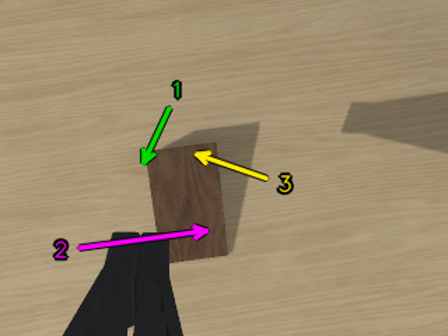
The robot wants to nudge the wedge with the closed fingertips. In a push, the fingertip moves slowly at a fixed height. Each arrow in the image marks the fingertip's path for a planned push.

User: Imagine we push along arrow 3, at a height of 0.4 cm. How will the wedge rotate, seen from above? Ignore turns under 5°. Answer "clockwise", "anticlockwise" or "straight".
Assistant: anticlockwise
